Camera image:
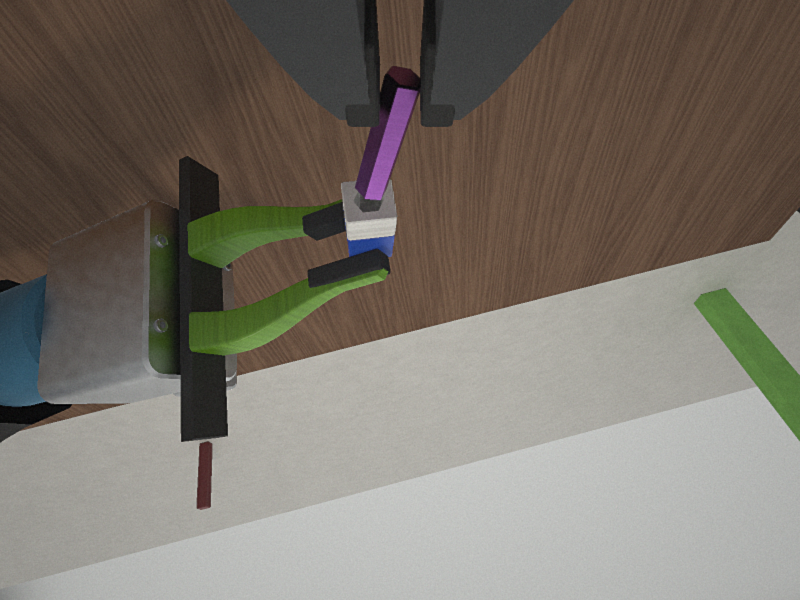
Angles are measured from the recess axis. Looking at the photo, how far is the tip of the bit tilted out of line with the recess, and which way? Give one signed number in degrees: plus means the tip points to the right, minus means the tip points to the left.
-12.6°
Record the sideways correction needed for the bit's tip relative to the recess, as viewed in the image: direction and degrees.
Right, 12.6°
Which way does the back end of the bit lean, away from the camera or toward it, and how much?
Away from the camera, 16.0 degrees.
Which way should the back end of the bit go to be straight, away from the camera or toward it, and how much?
Toward the camera, 16.0 degrees.
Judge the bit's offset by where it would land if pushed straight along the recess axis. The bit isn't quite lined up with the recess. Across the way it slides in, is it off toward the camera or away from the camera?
toward
